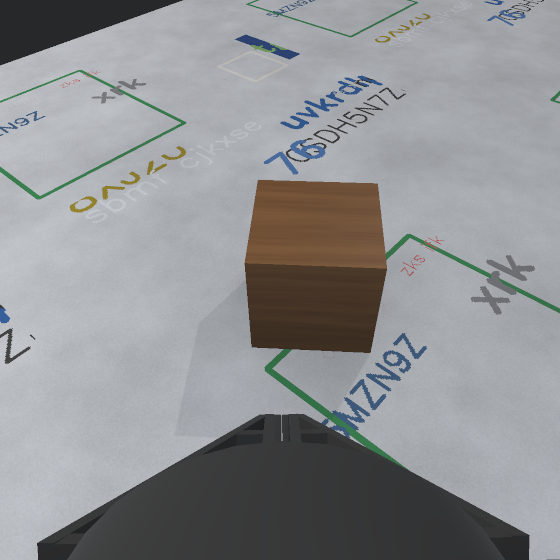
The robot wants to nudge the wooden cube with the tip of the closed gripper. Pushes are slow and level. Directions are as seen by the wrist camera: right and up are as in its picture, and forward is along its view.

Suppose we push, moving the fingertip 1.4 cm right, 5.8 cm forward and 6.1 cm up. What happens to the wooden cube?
It slides along with almost no turn.

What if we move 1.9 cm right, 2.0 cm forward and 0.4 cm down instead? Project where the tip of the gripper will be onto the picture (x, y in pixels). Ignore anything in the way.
[343, 431]

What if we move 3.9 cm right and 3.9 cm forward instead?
[392, 404]
